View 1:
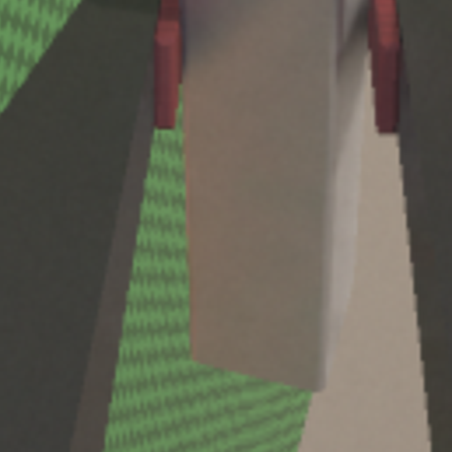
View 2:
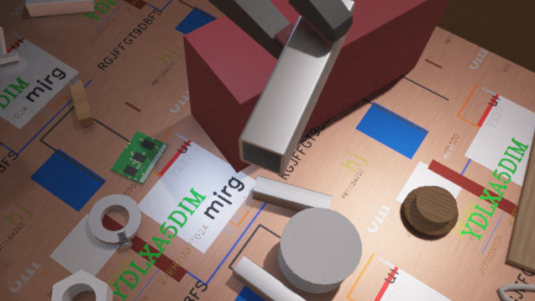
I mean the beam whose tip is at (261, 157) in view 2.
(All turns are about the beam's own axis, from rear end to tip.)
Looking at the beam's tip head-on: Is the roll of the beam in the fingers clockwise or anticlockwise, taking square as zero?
Anticlockwise
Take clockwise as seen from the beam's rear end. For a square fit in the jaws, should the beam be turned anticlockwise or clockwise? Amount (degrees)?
13.6° anticlockwise
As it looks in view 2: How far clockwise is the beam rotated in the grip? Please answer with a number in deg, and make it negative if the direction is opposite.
-13.6
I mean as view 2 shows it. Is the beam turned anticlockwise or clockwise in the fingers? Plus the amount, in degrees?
13.6° anticlockwise
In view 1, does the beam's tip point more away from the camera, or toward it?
Away
